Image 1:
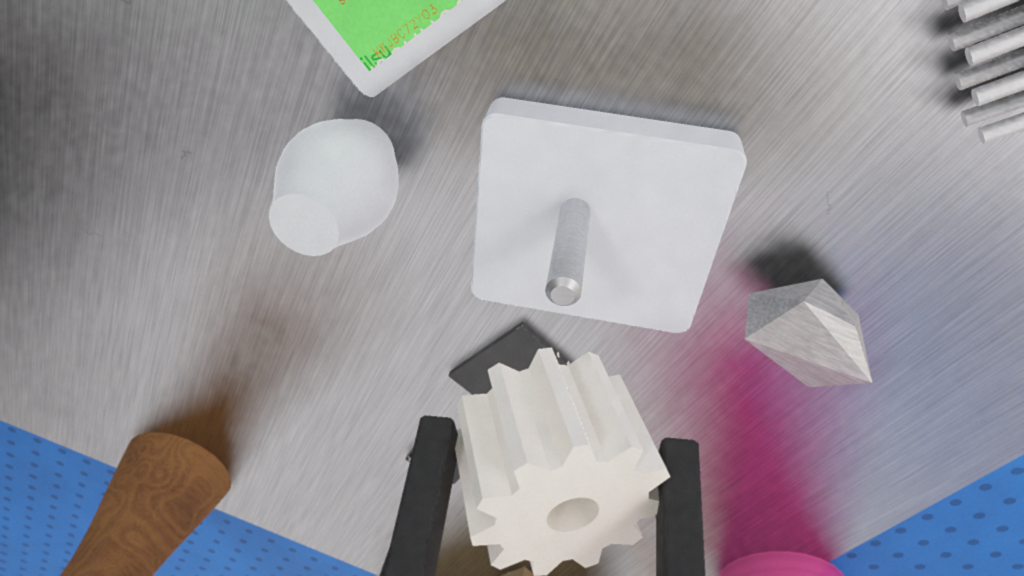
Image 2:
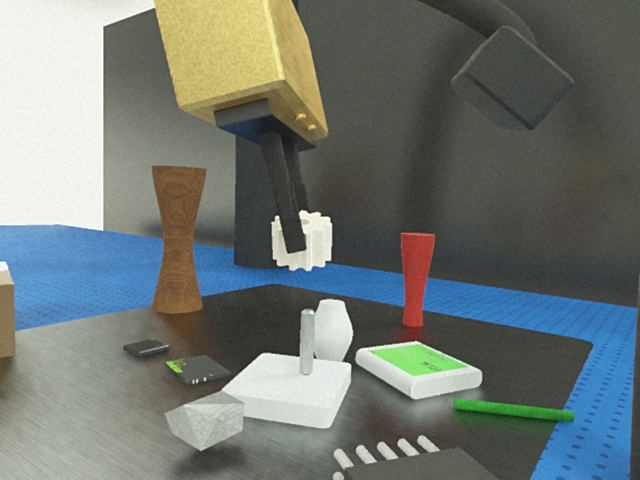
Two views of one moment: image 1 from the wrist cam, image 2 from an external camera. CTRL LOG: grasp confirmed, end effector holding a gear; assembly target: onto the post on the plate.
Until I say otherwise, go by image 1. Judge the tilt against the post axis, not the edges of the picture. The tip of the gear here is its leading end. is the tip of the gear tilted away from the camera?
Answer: yes
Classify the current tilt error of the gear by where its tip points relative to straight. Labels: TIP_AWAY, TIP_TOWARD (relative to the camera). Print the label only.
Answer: TIP_AWAY
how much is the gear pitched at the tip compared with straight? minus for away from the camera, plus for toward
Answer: -3°
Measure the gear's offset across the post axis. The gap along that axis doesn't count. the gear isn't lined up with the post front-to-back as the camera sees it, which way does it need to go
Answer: forward, toward the camera
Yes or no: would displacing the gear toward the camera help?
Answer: Yes
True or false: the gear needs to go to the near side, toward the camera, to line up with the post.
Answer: True
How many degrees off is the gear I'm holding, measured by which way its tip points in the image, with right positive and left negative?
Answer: -20°
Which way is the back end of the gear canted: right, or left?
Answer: It's canted right.
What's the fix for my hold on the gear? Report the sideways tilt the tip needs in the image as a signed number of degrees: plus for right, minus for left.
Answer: 20°
